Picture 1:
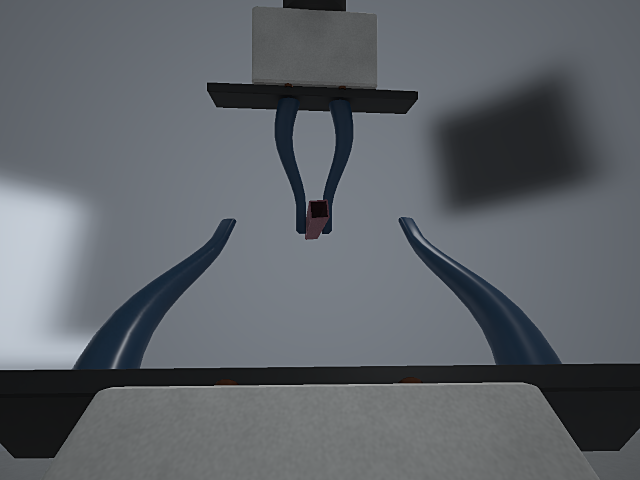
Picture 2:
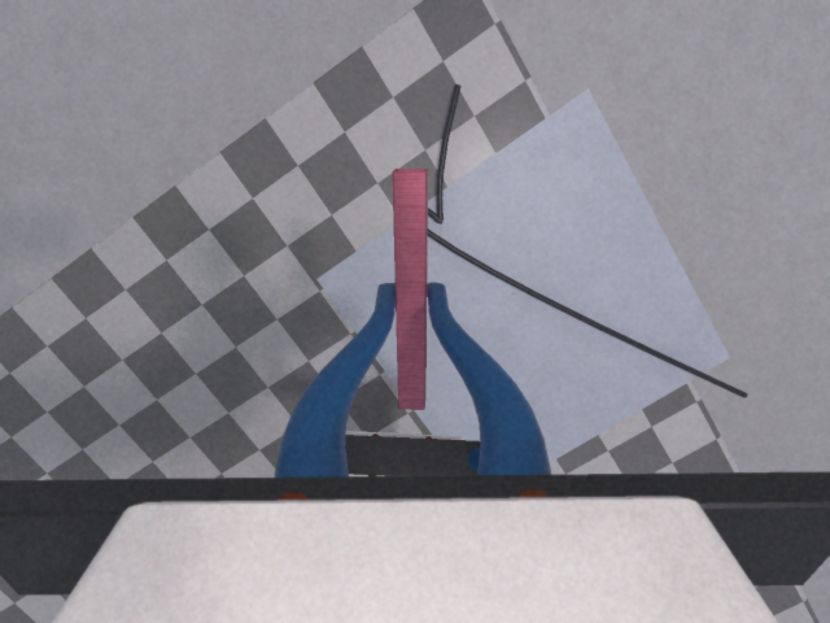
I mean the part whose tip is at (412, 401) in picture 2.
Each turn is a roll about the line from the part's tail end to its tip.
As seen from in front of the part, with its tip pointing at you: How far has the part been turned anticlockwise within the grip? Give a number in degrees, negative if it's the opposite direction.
5
